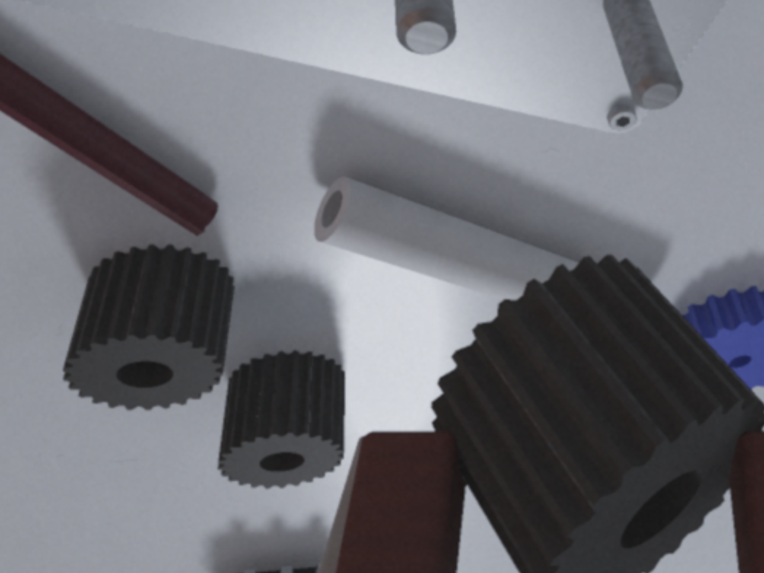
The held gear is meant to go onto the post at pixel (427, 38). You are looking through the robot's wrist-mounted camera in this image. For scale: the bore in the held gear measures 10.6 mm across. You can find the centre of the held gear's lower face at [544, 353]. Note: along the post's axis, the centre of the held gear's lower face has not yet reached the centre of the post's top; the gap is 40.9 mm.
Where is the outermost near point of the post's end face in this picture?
[424, 22]
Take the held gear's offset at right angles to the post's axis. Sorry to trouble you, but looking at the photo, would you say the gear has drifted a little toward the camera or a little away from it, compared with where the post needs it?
away
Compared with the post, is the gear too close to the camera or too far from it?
Too far
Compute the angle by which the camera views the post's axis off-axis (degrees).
39.6°
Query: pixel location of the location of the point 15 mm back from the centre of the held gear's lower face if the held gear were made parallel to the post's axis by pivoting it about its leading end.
[566, 483]
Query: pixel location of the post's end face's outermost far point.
[429, 53]
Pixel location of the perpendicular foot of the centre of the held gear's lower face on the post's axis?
[447, 291]
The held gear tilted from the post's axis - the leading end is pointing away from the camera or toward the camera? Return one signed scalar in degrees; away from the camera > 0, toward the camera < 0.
3.4
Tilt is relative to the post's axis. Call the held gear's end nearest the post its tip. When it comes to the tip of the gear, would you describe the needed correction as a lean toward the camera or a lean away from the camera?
Toward
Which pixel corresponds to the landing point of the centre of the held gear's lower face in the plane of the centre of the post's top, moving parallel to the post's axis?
[504, 109]
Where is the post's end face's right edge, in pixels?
[447, 35]
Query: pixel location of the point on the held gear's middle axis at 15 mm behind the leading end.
[621, 455]
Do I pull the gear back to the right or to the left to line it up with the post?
left
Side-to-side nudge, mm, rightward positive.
-9.7 mm
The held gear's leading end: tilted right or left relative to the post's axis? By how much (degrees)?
left, 24.4°
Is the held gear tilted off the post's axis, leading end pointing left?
yes
